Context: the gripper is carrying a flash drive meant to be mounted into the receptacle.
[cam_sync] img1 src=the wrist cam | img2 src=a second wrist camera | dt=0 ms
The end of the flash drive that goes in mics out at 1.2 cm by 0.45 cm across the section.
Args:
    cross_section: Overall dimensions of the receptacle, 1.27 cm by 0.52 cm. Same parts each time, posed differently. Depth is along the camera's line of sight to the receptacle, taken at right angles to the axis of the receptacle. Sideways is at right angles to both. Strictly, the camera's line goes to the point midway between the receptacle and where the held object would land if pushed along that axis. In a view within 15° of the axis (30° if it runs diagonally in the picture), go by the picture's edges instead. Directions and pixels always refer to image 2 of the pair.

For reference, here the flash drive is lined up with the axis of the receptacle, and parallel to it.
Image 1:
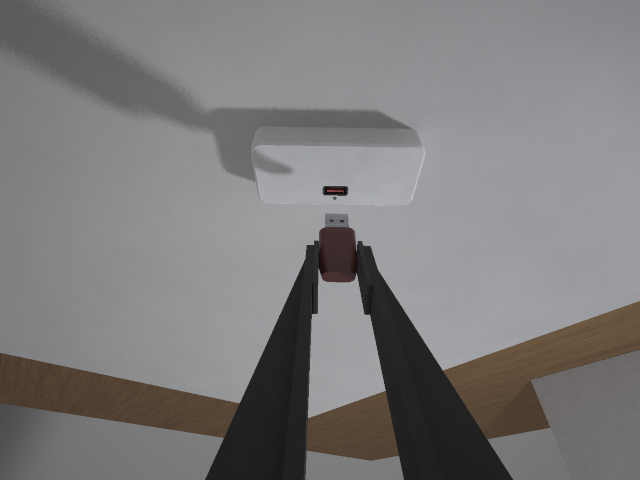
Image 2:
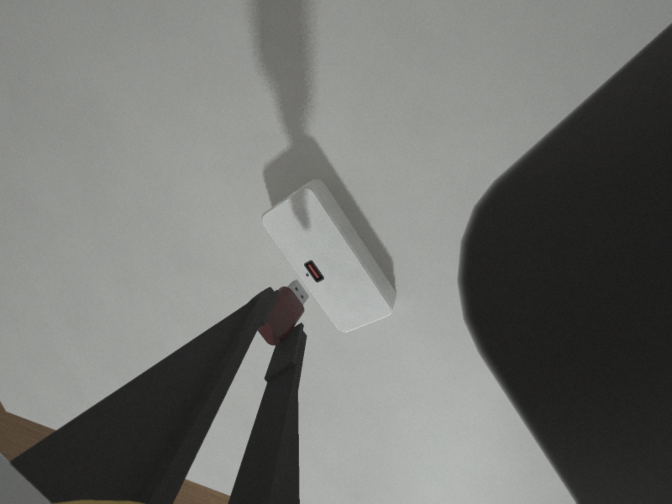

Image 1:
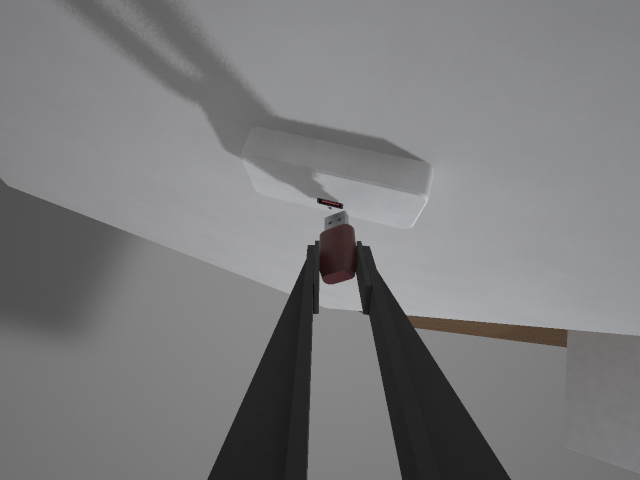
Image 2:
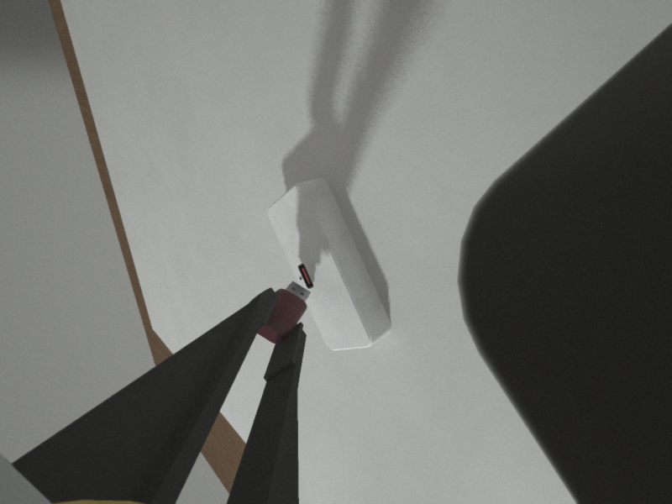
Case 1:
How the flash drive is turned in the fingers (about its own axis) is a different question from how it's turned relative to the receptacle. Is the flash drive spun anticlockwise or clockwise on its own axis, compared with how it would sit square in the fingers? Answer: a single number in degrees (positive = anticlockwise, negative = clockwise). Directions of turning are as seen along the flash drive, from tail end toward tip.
+28.7

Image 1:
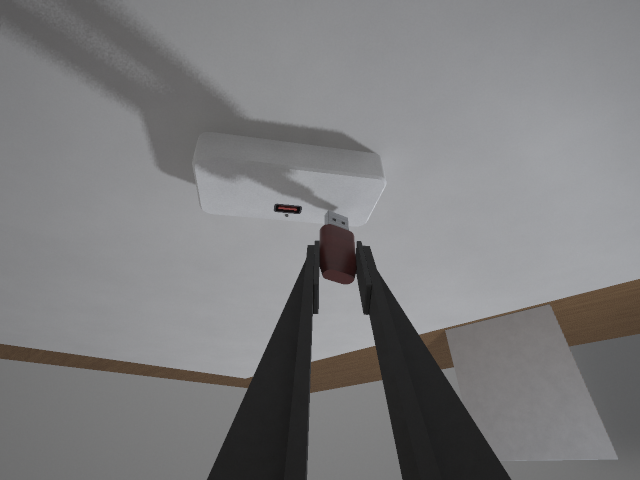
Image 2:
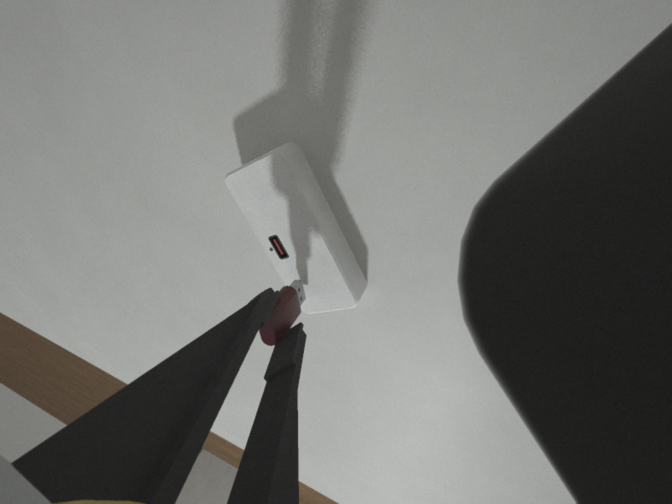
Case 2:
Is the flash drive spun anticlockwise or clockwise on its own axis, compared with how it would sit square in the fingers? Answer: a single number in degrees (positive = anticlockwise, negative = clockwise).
-26.0
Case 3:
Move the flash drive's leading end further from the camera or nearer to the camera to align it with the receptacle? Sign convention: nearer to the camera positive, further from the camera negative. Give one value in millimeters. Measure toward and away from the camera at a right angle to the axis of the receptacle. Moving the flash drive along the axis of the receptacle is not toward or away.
+9

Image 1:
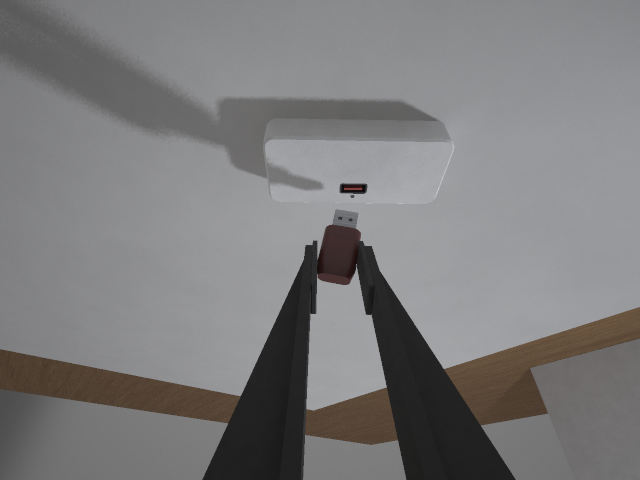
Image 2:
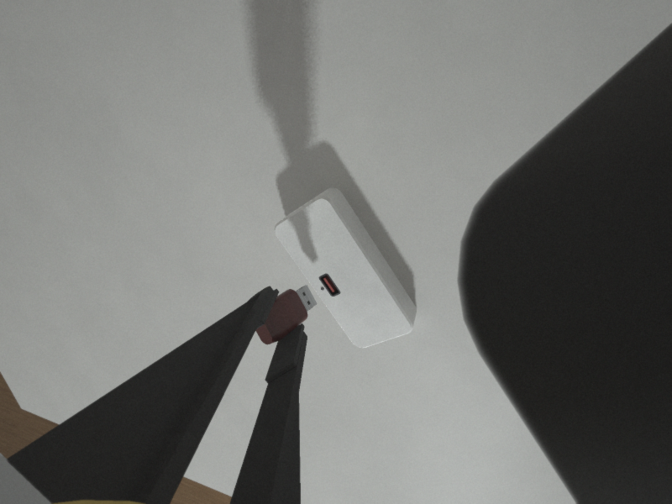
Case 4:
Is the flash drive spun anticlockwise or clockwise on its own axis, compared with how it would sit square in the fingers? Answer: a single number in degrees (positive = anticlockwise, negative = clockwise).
+0.1
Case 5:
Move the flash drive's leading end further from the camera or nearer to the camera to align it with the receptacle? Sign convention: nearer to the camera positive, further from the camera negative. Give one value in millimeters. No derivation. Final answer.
+4
